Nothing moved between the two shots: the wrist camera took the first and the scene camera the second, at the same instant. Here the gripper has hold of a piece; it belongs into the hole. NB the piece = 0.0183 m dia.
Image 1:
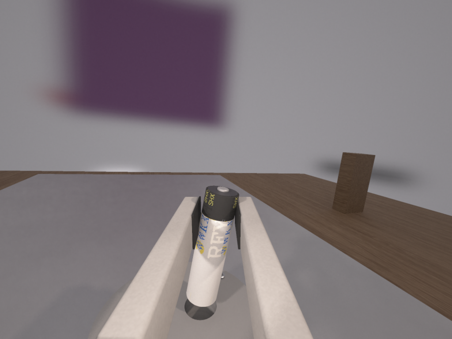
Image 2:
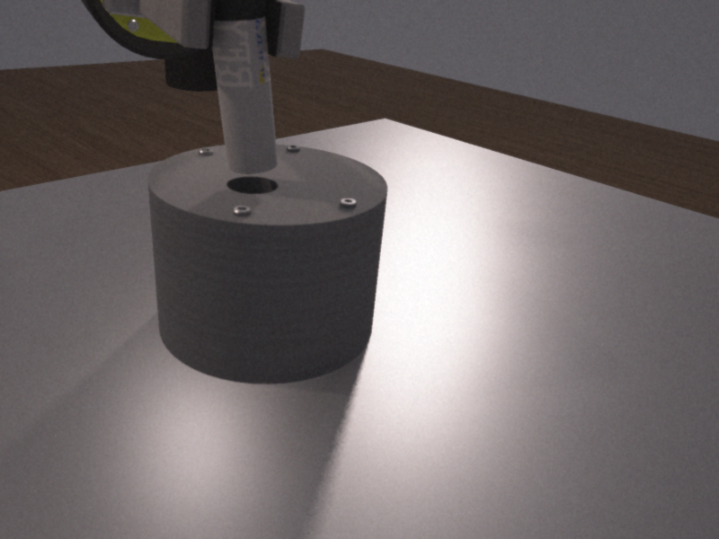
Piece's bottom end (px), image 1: (201, 293)
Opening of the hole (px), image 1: (200, 305)
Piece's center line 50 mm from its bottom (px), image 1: (217, 216)
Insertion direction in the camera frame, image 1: [-0.09, 0.98, 0.17]
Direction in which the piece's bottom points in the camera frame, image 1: [-0.20, 0.97, 0.17]
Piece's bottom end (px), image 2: (252, 165)
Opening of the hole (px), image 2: (252, 184)
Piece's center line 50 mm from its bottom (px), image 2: (237, 21)
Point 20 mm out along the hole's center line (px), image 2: (252, 132)
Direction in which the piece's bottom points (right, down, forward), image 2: [0.02, 0.87, 0.50]
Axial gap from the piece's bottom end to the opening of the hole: 0.8 cm
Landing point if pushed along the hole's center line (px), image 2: (252, 185)
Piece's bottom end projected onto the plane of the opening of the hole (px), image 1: (200, 305)

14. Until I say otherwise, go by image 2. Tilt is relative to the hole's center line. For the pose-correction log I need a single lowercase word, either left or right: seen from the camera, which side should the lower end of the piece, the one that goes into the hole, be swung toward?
left

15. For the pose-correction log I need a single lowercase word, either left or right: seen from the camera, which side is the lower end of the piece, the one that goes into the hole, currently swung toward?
right

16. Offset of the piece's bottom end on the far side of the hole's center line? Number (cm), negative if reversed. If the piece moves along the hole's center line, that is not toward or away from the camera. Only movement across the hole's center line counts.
0.0

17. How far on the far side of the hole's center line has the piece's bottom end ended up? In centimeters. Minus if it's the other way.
0.0

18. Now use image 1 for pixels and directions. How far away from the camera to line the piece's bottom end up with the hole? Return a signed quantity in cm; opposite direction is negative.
0.0

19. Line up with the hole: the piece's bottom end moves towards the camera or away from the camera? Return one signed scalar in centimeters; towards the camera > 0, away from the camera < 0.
0.0
